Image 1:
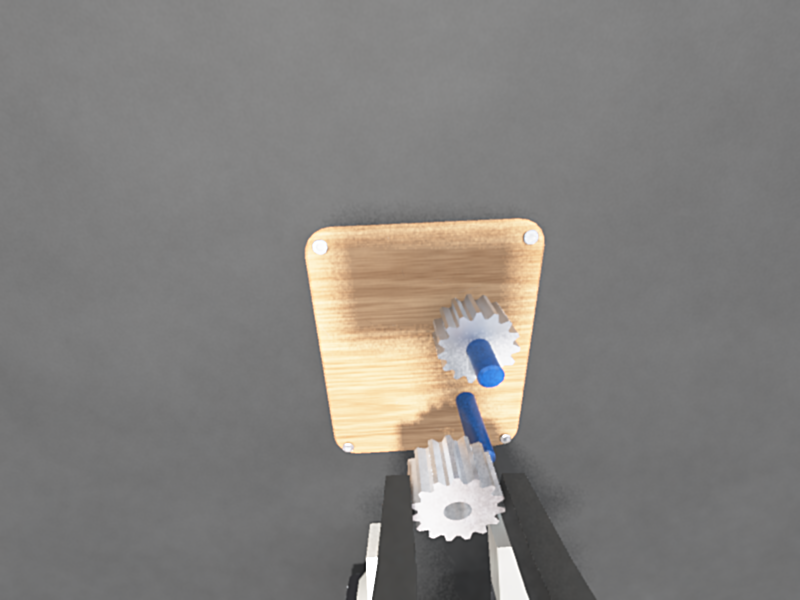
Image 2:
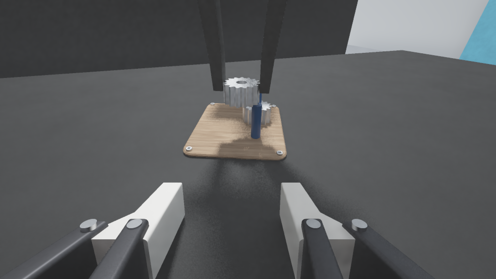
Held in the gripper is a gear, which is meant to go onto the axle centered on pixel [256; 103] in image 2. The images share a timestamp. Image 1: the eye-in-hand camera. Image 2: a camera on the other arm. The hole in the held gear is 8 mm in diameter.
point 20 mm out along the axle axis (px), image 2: (258, 76)
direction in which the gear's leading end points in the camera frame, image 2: [-0.01, 0.86, 0.52]
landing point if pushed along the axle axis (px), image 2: (241, 103)
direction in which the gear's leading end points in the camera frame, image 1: [-0.03, -0.42, 0.91]
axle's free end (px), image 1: (484, 460)
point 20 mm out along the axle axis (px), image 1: (504, 525)
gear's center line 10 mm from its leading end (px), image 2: (241, 88)
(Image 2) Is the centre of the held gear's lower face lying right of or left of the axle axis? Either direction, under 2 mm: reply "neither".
left
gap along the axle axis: 1 mm
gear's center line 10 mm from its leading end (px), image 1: (454, 496)
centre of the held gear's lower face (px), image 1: (448, 466)
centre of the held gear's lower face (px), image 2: (241, 101)
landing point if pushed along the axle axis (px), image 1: (448, 462)
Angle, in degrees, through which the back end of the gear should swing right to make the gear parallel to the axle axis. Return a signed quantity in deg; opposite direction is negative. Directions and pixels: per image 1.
0.0
